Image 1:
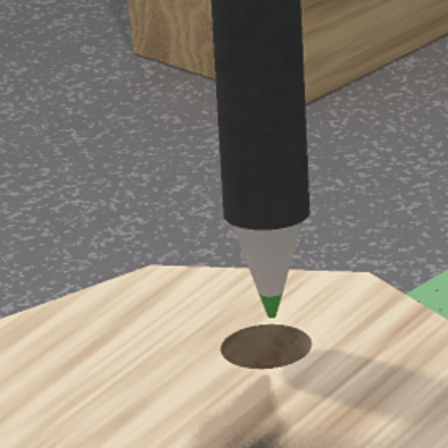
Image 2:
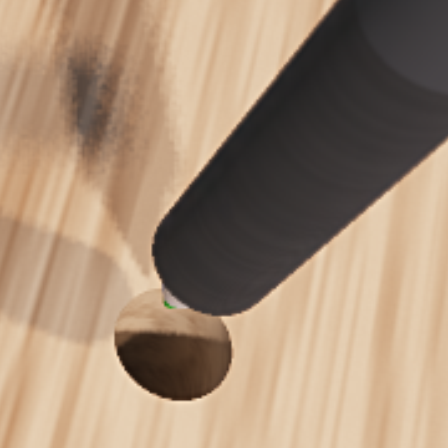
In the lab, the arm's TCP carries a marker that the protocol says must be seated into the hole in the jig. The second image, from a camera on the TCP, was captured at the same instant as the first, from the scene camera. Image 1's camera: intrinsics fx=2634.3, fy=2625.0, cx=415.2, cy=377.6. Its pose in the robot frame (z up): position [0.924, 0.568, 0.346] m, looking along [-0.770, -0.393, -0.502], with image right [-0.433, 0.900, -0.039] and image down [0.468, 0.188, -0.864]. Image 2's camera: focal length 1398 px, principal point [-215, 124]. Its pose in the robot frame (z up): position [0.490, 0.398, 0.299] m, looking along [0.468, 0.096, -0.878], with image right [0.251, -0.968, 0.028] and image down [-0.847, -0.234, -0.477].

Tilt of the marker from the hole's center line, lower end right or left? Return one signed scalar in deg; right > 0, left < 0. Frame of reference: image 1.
-1.3

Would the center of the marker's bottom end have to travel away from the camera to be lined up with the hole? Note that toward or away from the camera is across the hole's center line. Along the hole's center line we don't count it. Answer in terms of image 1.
yes

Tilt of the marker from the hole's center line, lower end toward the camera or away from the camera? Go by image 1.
toward

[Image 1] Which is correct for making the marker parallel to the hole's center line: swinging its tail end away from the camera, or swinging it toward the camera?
toward
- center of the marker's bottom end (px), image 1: [271, 316]
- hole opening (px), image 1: [266, 346]
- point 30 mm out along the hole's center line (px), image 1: [254, 196]
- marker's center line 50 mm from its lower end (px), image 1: [258, 47]
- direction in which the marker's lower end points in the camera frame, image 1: [0.02, 0.90, 0.43]
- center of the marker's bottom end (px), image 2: [169, 303]
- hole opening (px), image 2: [173, 343]
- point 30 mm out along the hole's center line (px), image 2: [240, 259]
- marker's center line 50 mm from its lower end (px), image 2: [303, 162]
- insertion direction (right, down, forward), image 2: [-0.03, 0.48, 0.88]
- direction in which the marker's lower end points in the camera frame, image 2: [-0.03, 0.41, 0.91]
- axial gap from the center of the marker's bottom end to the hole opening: 8 mm
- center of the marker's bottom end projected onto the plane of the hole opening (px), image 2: [154, 323]
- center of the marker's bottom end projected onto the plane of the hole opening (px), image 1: [274, 355]
